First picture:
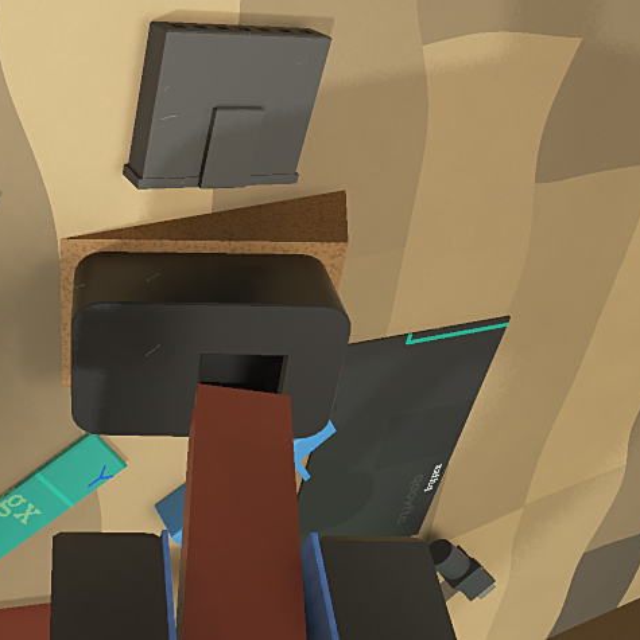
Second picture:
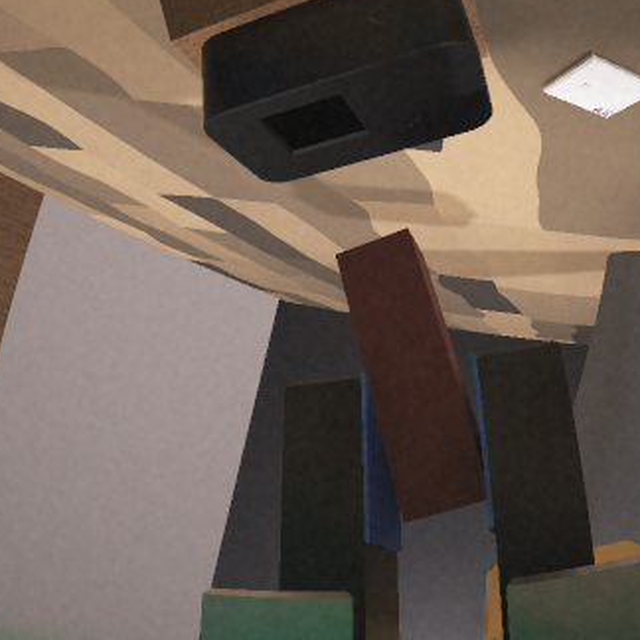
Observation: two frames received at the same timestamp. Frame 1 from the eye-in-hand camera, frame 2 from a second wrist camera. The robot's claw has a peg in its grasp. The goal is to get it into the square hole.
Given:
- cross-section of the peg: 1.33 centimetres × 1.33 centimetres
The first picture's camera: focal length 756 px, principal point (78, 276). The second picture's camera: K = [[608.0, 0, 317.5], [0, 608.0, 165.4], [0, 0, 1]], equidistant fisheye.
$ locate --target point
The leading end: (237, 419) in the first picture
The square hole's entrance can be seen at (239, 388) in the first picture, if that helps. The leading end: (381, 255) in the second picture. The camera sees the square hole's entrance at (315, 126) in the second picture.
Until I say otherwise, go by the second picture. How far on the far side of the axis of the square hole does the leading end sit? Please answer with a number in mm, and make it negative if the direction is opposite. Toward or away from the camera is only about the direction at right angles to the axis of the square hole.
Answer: 10.8
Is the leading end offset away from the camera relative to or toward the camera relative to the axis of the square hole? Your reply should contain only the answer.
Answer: away
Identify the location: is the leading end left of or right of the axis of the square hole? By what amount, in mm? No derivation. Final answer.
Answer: right, 8.0 mm
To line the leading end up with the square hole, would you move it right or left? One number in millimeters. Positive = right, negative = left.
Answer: -8.0
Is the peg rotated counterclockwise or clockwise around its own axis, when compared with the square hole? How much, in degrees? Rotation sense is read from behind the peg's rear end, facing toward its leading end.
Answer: clockwise, 1°
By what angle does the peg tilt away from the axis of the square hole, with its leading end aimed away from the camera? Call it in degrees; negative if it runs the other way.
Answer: 8
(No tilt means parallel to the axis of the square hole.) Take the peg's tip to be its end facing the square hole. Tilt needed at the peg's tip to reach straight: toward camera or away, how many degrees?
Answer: Toward, 8°
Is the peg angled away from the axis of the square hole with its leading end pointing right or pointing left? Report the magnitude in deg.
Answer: left, 6°
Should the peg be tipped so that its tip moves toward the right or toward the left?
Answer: Its tip should move toward the right.
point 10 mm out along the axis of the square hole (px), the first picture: (248, 425)
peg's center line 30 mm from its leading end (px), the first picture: (235, 609)
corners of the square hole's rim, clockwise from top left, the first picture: (203, 356), (284, 357), (273, 418), (197, 416)
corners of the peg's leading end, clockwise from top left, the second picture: (335, 254), (407, 227), (423, 255), (358, 279)
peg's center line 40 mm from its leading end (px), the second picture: (443, 473)
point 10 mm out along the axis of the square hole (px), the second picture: (322, 177)
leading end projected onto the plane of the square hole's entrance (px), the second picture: (362, 147)
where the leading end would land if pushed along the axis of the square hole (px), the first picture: (218, 333)
